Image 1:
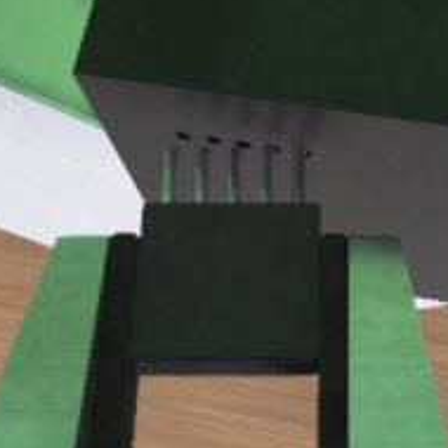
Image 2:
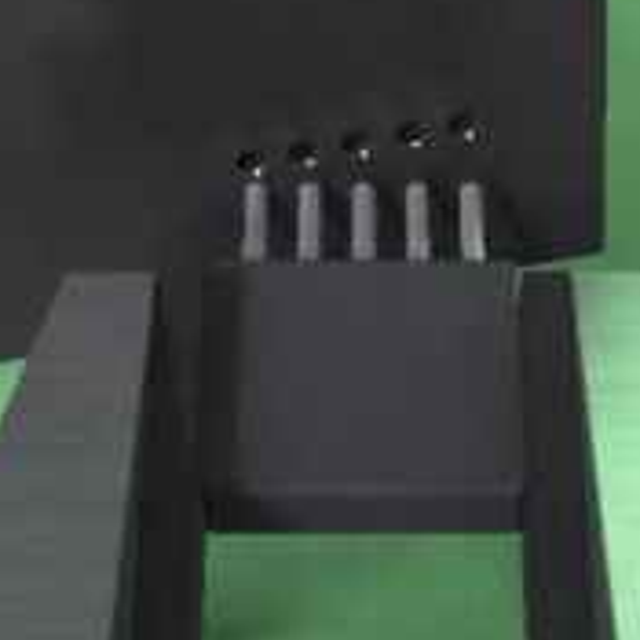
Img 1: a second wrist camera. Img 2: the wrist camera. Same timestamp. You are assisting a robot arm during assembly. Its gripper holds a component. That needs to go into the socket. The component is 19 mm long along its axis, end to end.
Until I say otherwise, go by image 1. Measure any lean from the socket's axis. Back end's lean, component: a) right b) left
a
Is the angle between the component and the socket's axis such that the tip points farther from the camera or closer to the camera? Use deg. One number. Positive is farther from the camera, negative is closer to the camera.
+9
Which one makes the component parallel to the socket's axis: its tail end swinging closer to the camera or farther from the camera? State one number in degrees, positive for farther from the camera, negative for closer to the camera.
+9
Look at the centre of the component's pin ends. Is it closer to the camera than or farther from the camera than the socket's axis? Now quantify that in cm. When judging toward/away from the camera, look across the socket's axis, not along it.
Closer, 0.2 cm
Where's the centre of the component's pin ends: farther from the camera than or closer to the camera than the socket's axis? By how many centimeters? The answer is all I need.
Closer, 0.2 cm
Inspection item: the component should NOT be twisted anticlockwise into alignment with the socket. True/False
False
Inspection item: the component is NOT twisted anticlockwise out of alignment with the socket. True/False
True
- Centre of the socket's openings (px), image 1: (242, 144)
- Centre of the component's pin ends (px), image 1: (236, 149)
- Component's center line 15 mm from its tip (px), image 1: (227, 323)
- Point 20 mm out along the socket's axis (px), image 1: (186, 384)
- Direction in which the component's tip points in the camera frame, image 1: [-0.01, -0.84, 0.54]
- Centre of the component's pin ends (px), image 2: (363, 190)
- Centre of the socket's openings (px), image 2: (356, 144)
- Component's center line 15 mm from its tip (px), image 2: (363, 447)
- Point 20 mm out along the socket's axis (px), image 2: (442, 448)
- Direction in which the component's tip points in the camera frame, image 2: [0.00, -0.83, 0.56]
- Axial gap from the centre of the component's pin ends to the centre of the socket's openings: 0.1 cm
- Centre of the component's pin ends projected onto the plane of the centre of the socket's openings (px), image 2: (359, 174)
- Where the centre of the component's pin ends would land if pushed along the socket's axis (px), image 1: (239, 136)
